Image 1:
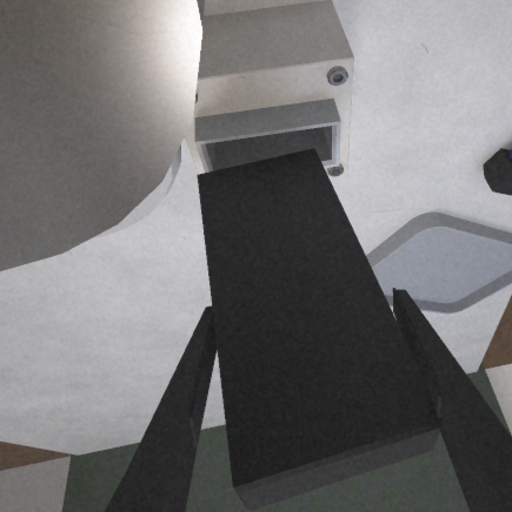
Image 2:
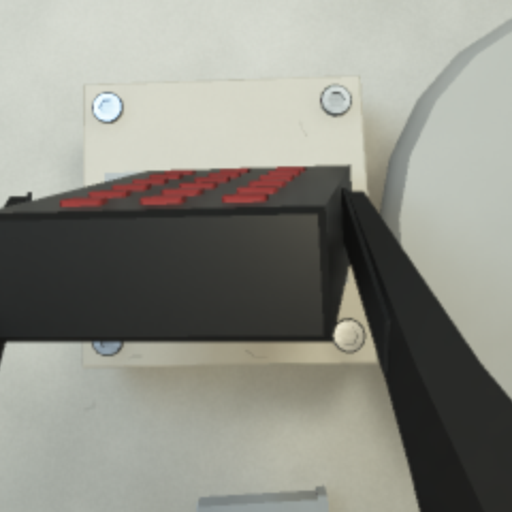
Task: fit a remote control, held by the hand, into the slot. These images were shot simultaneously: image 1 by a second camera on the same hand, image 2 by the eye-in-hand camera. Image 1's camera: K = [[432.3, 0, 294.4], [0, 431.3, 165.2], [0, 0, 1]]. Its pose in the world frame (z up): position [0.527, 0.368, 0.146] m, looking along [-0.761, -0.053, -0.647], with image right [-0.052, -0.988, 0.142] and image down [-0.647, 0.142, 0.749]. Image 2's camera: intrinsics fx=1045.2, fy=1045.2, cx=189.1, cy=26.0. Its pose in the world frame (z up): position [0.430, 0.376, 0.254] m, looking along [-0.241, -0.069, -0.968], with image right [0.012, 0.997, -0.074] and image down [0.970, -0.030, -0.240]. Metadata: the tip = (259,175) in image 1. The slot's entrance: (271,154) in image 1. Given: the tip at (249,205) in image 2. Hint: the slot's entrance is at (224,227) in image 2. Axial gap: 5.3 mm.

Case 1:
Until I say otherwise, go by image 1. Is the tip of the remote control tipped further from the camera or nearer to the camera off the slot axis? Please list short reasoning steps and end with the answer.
If it were straight, the remote control would be seen about 50° from end-on
It's seen about 41° from end-on
Its rear end leans 50 - 41 = 9° nearer to the camera, so its tip points further from the camera
Final answer: Further
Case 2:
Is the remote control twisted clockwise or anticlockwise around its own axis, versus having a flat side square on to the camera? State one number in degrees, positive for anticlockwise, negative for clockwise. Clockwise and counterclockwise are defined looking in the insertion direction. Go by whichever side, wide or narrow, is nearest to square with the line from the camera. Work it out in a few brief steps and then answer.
Across its tip, its midline runs from (204,188) to (313,163)
Square to the camera, that would run from (205,191) to (312,160)
So it's rolled about 4° clockwise
Final answer: -4
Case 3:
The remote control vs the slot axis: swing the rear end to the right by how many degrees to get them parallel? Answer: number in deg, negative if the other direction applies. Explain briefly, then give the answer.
Tip at (259,175)
50 mm back along its center line: (296,303)
If it were straight, that would be at (276,322)
The difference has a component of 21.6 px to the right
At about 3.94 px/mm, that's 21.6 / 3.94 = 5.5 mm
Its rear end leans asin(5.5 / 50) = 6° that way, so its tip points to the left
Final answer: -6
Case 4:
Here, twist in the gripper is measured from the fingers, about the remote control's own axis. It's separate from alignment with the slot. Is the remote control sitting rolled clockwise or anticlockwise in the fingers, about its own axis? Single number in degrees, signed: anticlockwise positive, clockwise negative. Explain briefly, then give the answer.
Across its tip, its midline runs from (204,188) to (313,163)
Square in the fingers, that would run from (204,187) to (313,164)
So it's rolled about 1° anticlockwise
Final answer: +1
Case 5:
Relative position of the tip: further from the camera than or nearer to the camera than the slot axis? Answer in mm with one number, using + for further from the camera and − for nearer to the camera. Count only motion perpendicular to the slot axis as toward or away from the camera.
+3.7
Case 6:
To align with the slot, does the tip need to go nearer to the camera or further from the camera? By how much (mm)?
3.7 mm nearer
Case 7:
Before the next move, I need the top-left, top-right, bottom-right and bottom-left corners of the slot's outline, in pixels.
(205,146), (332,128), (332,162), (215,179)
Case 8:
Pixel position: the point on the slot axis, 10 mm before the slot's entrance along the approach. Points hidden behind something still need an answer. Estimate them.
(275,177)
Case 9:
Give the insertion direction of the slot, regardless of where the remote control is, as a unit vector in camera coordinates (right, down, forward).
[-0.14, -0.75, 0.65]
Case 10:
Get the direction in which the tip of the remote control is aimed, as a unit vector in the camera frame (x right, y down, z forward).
[-0.24, -0.62, 0.75]
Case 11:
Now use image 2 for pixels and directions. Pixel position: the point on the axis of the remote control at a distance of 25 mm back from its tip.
(230,219)
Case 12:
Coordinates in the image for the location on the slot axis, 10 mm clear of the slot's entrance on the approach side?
(221,224)
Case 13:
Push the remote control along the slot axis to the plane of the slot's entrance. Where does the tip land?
(249,207)
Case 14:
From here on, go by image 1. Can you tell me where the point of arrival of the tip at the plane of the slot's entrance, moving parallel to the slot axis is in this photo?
(258,164)
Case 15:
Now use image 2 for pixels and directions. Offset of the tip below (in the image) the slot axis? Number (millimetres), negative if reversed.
-3.7
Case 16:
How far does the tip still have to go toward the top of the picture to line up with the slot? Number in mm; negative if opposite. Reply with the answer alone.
-3.7
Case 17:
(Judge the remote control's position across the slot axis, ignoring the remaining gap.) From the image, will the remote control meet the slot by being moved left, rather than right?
Yes
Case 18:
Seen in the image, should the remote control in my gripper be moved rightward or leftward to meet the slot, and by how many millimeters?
Leftward, 5.0 mm
